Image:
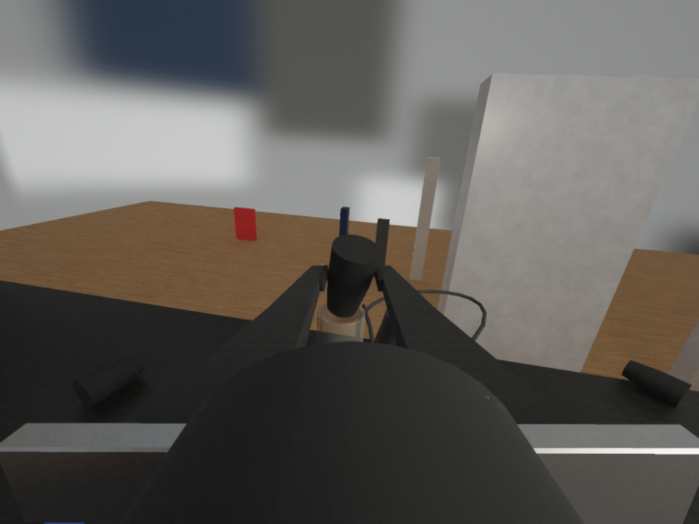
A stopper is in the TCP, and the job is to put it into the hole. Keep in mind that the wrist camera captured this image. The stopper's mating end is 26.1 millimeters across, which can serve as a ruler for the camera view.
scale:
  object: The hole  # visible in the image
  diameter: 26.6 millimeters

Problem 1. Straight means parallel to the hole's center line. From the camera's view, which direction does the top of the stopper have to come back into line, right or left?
Left

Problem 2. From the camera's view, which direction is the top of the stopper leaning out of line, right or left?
Right

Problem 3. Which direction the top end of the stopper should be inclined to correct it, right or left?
It should be inclined to the left.

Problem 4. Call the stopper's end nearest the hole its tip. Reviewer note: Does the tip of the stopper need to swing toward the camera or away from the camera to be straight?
The tip needs to swing 15.0° toward the camera.

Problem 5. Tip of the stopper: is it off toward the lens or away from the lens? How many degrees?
Away from the lens, 15.0°

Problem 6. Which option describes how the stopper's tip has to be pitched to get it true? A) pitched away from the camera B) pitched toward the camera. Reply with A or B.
B

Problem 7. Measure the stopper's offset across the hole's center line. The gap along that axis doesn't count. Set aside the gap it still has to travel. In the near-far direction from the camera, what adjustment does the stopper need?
Move it farther from the camera.

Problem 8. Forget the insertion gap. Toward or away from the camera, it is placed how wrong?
Too much toward the camera
